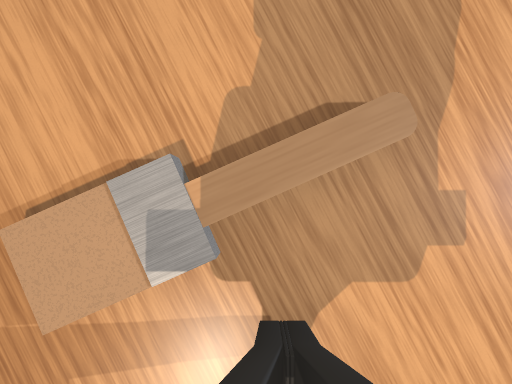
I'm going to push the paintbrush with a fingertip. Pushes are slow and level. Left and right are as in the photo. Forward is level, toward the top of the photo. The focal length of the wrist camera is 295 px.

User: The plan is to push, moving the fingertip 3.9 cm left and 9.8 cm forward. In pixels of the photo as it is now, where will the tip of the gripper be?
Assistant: (182, 89)

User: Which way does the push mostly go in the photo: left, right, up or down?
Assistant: up

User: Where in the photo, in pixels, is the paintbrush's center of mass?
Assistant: (187, 209)

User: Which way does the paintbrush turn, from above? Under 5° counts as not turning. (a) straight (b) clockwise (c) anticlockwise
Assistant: c

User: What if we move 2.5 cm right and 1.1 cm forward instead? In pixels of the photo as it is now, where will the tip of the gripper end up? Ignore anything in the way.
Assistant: (346, 310)

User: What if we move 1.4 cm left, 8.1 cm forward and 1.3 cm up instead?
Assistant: (245, 125)

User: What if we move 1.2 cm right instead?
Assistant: (313, 340)
